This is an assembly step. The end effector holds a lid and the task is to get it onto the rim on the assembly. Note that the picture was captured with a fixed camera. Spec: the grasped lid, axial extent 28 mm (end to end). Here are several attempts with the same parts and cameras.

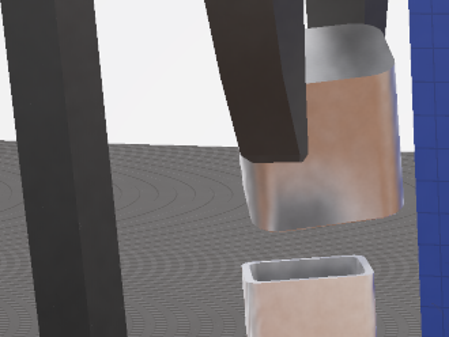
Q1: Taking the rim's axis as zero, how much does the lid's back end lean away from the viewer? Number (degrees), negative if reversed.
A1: -18
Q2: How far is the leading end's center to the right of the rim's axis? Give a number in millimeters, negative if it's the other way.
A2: 3.7
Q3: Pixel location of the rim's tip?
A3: [306, 268]
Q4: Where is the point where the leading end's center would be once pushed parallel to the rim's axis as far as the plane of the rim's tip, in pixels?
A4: [326, 242]
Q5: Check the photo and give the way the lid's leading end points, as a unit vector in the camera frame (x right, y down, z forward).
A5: [0.01, 0.80, 0.60]

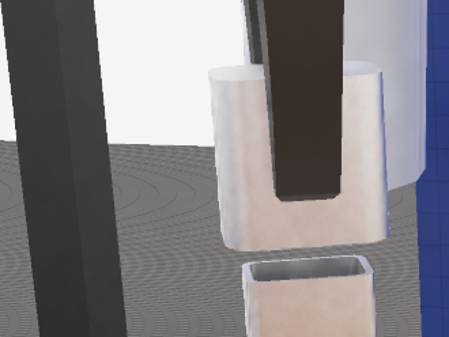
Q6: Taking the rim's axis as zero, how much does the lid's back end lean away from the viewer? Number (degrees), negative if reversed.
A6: 0
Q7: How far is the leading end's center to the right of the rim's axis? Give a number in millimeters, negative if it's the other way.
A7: 0.0
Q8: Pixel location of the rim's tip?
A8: [306, 268]
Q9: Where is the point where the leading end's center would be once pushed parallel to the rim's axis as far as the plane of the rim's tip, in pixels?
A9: [306, 268]
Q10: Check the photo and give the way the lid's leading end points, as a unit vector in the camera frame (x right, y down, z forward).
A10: [0.02, 0.95, 0.32]

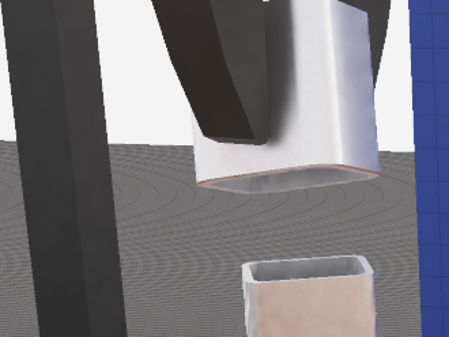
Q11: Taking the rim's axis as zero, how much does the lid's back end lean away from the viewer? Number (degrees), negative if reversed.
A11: 18
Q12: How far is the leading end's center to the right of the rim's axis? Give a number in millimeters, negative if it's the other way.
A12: -2.0
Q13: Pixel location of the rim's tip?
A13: [306, 268]
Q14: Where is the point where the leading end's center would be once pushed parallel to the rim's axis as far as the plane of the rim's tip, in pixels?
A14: [295, 266]
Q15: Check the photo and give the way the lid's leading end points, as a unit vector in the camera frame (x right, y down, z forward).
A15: [0.08, 1.00, 0.01]

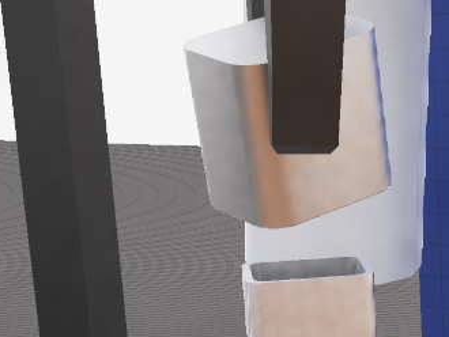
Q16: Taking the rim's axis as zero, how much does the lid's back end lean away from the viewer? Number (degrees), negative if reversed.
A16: -11
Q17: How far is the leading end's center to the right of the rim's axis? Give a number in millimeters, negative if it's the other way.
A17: -0.1
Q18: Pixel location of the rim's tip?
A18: [306, 268]
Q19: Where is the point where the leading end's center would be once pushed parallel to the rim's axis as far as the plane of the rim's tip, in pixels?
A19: [306, 264]
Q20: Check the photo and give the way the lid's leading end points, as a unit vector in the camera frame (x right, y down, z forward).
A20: [0.06, 0.87, 0.49]
